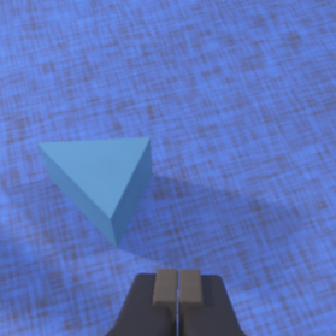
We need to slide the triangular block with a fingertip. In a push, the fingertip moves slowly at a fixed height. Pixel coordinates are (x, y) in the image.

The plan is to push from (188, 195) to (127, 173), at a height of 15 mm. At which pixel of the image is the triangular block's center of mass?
(103, 183)

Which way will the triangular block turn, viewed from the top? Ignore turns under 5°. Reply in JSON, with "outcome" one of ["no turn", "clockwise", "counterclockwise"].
{"outcome": "counterclockwise"}
